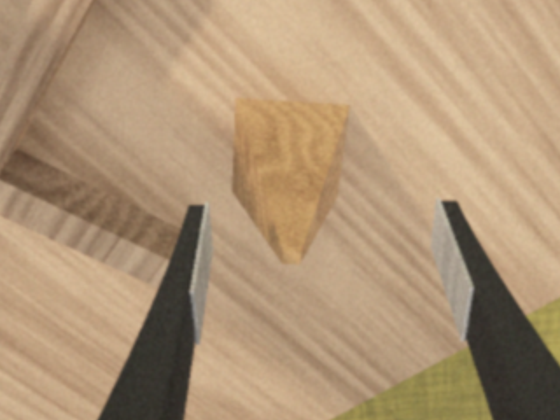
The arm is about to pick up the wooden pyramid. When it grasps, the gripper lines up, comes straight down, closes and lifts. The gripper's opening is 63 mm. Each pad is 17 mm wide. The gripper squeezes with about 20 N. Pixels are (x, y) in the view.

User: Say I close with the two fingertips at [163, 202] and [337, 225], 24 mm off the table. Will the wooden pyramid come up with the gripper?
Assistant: Yes.
